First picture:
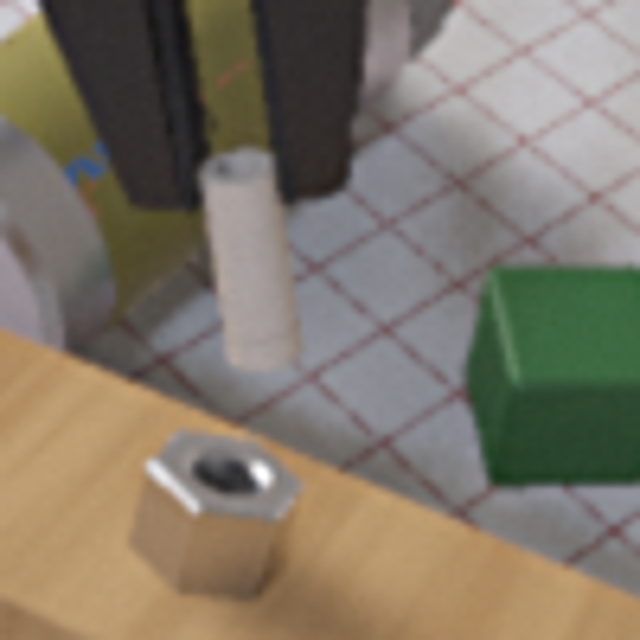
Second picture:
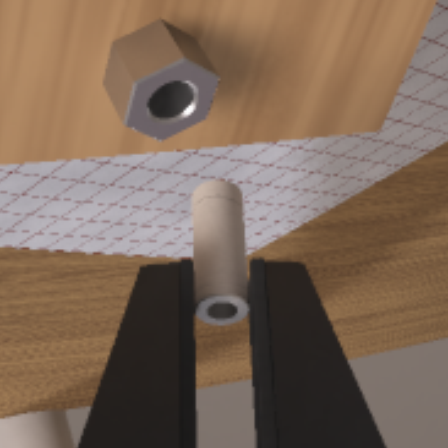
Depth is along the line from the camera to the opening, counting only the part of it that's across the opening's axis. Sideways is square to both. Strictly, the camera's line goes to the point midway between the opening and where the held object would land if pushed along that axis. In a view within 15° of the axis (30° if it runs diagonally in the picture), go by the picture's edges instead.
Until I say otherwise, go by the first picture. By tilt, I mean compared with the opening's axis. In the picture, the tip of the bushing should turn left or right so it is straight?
left

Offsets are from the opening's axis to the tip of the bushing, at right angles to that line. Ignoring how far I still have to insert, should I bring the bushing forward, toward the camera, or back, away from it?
I should bring it back.
